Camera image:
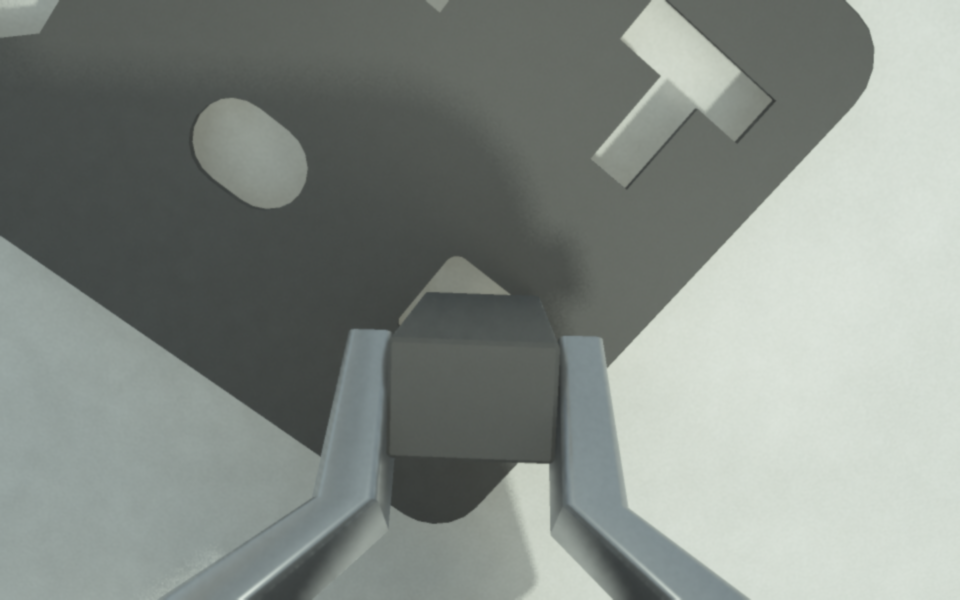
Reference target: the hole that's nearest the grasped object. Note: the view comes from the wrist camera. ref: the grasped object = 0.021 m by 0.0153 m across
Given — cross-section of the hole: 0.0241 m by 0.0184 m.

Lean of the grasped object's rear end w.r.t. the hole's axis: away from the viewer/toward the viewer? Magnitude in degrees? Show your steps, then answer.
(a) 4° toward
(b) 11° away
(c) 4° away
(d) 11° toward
If it were straight, the grasped object would be seen about 21° from end-on
It's seen about 10° from end-on
Its rear end leans 21 - 10 = 11° toward the viewer, so its tip points away from the viewer
So: d
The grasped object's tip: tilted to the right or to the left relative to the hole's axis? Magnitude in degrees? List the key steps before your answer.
Tip at [480, 335]
30 mm back along its center line: [475, 371]
If it were straight, that would be at [479, 407]
The difference has a component of 4.7 px to the left
At about 6.9 px/mm, that's 4.7 / 6.9 = 0.7 mm
Its rear end leans asin(0.7 / 30) = 1° that way, so its tip points to the right
So: right, 1°
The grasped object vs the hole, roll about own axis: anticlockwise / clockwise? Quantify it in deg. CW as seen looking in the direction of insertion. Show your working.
Across its tip, its midline runs from [426, 332] to [535, 337]
Matched to the hole, that would run from [438, 300] to [522, 369]
So it's rolled about 37° anticlockwise
So: anticlockwise, 37°
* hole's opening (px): [475, 328]
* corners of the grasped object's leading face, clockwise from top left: [427, 294], [537, 298], [533, 375], [425, 371]
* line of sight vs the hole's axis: 20°
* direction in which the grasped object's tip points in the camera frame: [0.02, -0.13, 0.99]
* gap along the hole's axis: 1.7 mm
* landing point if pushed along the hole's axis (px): [480, 331]
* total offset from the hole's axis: 1.2 mm
